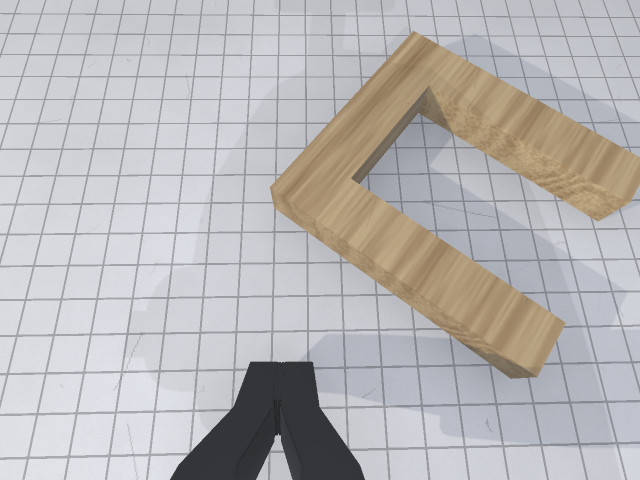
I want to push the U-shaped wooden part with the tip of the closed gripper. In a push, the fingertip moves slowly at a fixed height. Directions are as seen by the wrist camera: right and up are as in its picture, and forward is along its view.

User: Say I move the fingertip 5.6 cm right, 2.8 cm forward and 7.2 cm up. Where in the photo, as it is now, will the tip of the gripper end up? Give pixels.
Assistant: (420, 187)

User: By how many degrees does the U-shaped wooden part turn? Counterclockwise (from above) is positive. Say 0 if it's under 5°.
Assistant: 0
